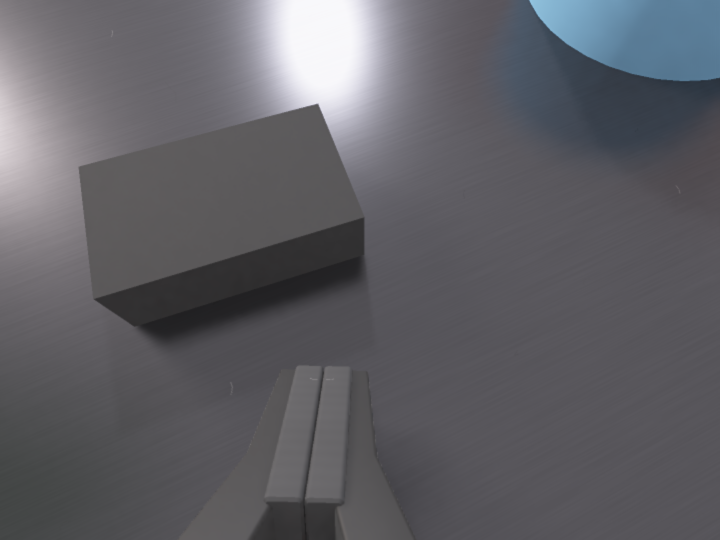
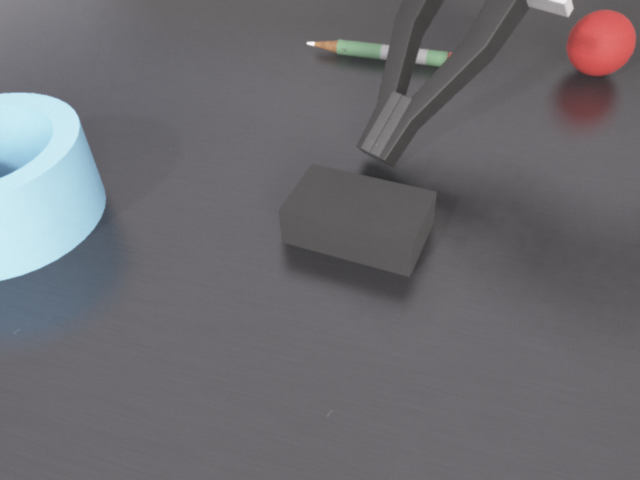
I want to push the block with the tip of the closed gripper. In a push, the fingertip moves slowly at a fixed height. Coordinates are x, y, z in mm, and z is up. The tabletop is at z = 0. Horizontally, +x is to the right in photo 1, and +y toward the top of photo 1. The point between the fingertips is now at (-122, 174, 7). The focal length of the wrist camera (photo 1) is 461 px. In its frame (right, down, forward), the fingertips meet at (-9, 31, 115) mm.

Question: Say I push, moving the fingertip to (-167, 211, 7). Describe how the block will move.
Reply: It slides, and turns clockwise by about 30° (seen from above).
